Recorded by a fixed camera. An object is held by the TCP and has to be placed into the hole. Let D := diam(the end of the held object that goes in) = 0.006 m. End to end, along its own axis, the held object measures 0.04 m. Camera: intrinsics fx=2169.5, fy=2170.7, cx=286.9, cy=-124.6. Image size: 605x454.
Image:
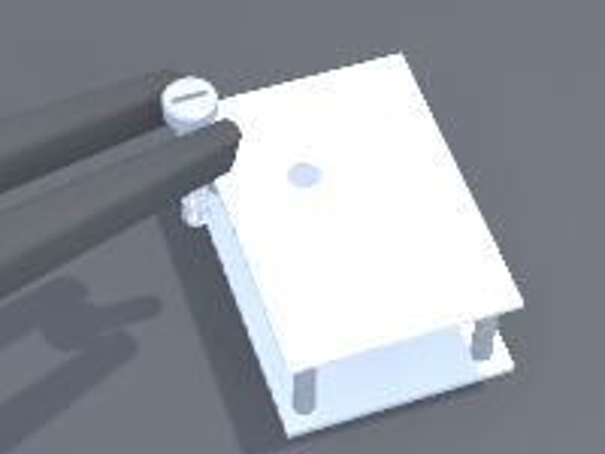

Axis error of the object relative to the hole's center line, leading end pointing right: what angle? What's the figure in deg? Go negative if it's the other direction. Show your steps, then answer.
Leading end at (196, 216)
30 mm back along its center line: (191, 127)
If it were straight, that would be at (193, 130)
The difference has a component of 2.6 px left
At about 4.83 px/mm, that's 2.6 / 4.83 = 0.5 mm
Its upper end leans asin(0.5 / 30) = 1° that way, so its leading end points right
=> 1

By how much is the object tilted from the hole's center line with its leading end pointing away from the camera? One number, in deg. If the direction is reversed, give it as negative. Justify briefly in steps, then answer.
If it were straight, the object would be seen about 36° from end-on
It's seen about 37° from end-on
Its upper end leans 37 - 36 = 1° away from the camera, so its leading end points toward the camera
=> -1

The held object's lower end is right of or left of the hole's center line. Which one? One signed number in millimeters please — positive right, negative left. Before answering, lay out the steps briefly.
Leading end at (196, 216), hole at (303, 172)
Gap along the axis ≈ 1.8 mm
Pushed straight in, it lands at (196, 220)
Its miss has a component of 106.8 px left
Scale that way ≈ 4.55 px/mm
Offset = 106.8 / 4.55 = 23.5 mm
=> -23.5

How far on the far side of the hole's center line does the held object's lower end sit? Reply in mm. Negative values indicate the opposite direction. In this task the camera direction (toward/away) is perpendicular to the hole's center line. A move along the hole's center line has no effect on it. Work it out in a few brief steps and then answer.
Leading end at (196, 216), hole at (303, 172)
Gap along the axis ≈ 1.8 mm
Pushed straight in, it lands at (196, 220)
Its miss has a component of 48.2 px toward the camera
Scale that way ≈ 3.71 px/mm
Offset = 48.2 / 3.71 = 13.0 mm
=> -13.0

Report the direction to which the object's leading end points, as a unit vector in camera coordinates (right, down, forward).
[0.01, 0.72, 0.70]

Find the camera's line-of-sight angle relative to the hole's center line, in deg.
37 deg

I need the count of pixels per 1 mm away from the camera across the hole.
3.6

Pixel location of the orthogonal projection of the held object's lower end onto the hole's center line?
(303, 167)

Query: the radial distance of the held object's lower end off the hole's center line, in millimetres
26.8 mm
